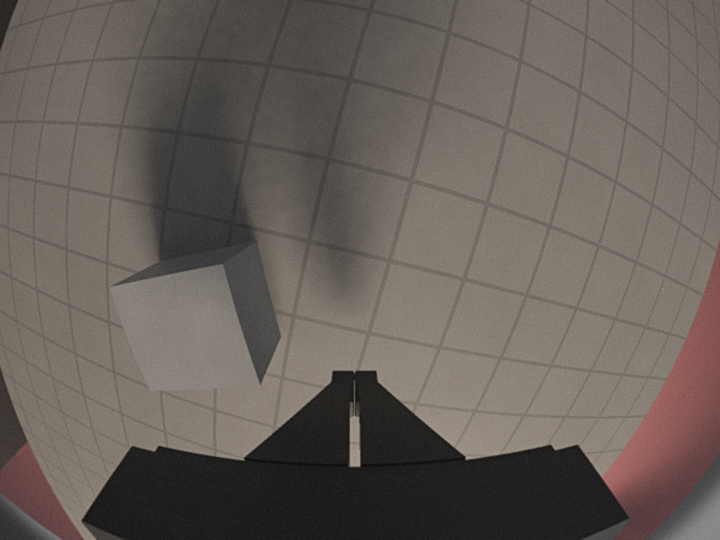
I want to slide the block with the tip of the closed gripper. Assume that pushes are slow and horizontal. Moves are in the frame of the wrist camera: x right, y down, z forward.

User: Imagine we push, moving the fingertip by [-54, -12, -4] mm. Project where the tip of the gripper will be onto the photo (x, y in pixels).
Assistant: [236, 350]

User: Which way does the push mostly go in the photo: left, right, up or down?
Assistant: left

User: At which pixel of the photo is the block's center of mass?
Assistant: [200, 315]

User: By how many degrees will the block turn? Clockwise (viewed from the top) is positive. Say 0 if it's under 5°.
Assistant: 23
